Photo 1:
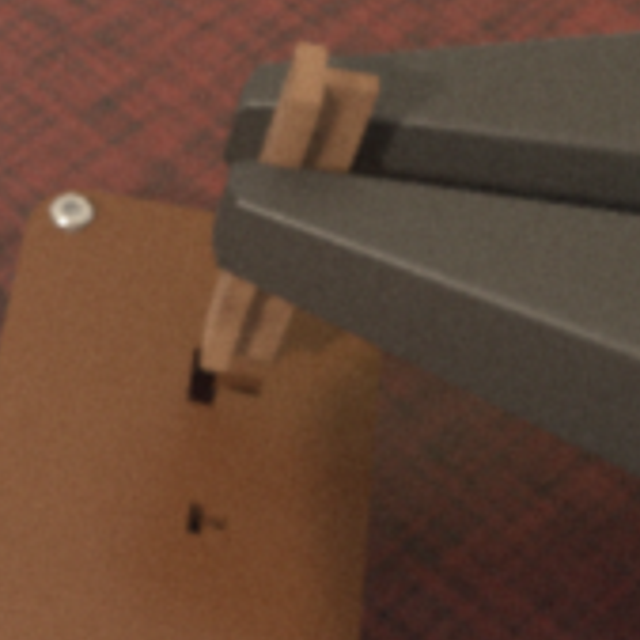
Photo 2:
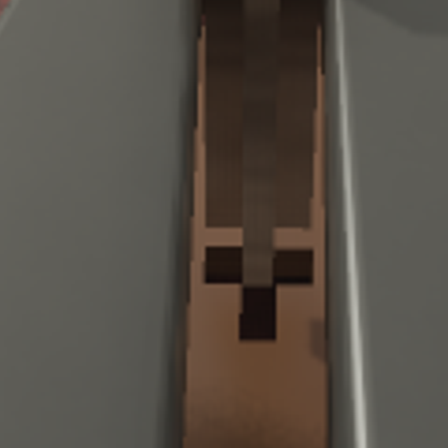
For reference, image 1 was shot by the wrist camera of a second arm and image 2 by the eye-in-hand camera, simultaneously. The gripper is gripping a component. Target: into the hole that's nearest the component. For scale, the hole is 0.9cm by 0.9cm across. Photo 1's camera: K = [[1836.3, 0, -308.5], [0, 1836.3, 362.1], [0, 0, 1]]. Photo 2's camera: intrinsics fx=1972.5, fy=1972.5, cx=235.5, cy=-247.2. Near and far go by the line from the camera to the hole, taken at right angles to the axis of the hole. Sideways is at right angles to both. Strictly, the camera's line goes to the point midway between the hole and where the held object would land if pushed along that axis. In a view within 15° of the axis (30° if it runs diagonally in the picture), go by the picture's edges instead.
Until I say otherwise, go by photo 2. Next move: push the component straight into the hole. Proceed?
Yes. It's lined up and straight, so push it straight in.
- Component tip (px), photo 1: [238, 347]
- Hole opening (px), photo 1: [226, 380]
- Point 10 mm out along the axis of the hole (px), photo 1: [243, 333]
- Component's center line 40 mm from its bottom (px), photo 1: [319, 123]
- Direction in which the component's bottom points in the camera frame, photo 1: [0.02, 0.59, 0.81]
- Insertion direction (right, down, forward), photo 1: [0.02, 0.59, 0.81]
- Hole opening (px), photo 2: [258, 293]
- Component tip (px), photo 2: [258, 240]
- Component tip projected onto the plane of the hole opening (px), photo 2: [257, 293]
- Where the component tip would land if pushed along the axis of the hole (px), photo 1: [225, 381]

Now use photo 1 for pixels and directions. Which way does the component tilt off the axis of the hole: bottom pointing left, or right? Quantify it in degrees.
0.0 degrees
